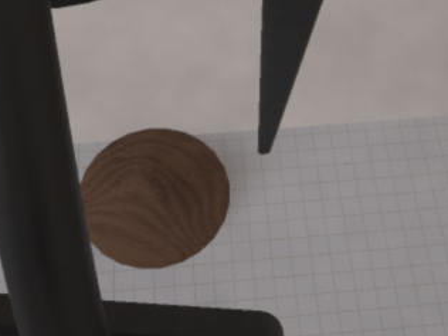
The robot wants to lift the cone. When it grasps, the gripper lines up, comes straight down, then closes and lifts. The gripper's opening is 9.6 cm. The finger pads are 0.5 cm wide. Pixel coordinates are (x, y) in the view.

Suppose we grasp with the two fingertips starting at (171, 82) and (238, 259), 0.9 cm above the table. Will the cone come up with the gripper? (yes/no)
no
